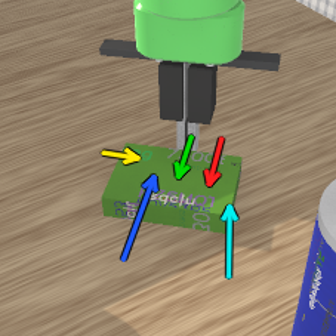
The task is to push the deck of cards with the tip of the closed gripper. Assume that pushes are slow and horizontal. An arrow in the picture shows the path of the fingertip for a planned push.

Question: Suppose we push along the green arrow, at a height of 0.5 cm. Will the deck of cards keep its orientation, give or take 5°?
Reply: Yes
